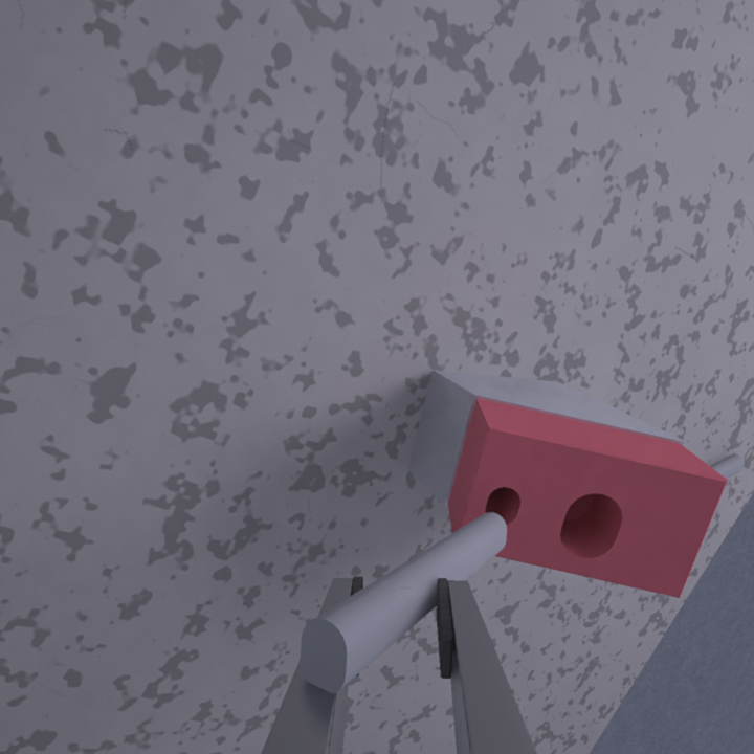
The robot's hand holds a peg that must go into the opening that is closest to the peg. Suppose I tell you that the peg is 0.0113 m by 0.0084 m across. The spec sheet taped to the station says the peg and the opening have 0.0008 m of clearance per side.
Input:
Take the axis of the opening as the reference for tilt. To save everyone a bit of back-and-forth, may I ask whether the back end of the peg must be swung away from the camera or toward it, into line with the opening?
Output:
Away

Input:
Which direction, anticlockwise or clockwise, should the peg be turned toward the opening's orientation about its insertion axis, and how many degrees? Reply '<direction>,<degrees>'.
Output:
clockwise,13

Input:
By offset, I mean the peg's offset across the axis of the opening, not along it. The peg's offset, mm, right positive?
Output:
-5 mm

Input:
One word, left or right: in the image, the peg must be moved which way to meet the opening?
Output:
right

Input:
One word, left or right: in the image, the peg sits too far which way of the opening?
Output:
left

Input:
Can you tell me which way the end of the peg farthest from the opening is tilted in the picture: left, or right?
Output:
Left

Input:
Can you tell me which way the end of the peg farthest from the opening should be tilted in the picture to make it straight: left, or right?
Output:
Right
